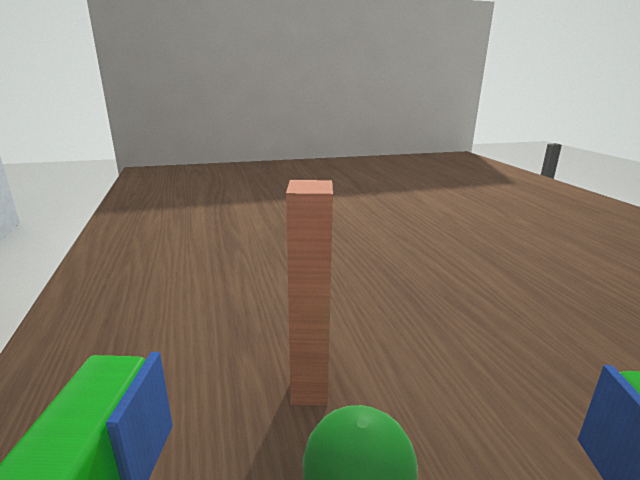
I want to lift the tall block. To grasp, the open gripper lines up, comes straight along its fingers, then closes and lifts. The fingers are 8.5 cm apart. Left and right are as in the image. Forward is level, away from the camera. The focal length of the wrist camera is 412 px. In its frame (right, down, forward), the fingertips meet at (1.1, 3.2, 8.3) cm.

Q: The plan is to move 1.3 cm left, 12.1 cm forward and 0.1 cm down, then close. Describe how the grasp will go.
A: It's held firmly, and lifts cleanly.

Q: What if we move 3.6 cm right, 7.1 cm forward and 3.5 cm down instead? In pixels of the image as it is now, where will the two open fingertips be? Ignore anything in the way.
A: (331, 329) and (548, 335)

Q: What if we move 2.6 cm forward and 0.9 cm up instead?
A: (195, 290) and (533, 298)

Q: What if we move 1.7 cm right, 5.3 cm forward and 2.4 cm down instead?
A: (279, 333) and (526, 340)
